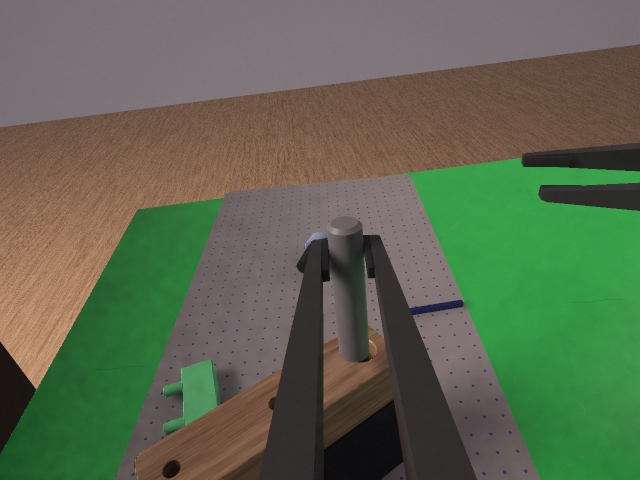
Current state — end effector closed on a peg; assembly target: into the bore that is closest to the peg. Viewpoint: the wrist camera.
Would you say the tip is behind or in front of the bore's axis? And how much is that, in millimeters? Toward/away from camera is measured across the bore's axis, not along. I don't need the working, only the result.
in front, 11.2 mm
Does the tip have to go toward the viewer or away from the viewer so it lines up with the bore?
away
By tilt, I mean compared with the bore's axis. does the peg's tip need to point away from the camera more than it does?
yes
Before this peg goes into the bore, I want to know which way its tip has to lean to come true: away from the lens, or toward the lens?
Away from the lens
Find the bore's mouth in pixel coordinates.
(360, 350)
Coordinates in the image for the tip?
(354, 353)
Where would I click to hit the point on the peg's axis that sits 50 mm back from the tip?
(346, 255)
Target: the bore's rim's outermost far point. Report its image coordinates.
(360, 339)
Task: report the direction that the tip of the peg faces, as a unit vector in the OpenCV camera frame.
[0.10, 0.86, 0.51]
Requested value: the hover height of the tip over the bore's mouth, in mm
10.7 mm
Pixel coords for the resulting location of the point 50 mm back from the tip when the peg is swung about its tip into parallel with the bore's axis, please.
(346, 259)
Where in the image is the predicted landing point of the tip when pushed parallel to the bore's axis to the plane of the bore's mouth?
(356, 370)
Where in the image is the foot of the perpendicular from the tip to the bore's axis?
(359, 333)
